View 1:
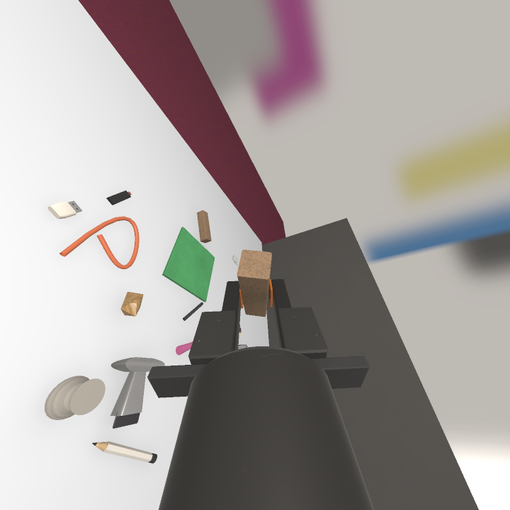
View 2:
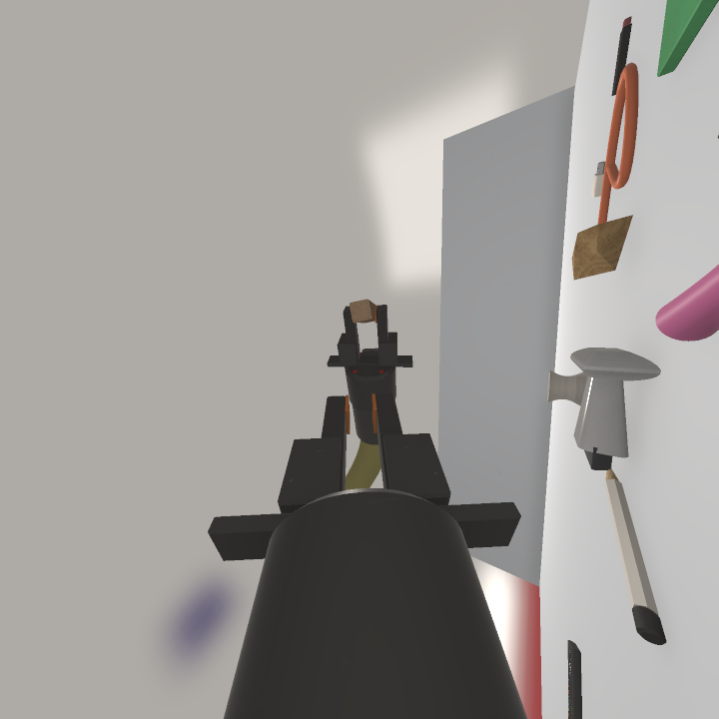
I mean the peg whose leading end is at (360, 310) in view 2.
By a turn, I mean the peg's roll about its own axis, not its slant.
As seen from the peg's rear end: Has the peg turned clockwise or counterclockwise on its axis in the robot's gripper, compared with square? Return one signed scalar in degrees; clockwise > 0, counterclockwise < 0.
10
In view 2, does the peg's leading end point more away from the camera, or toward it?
Toward
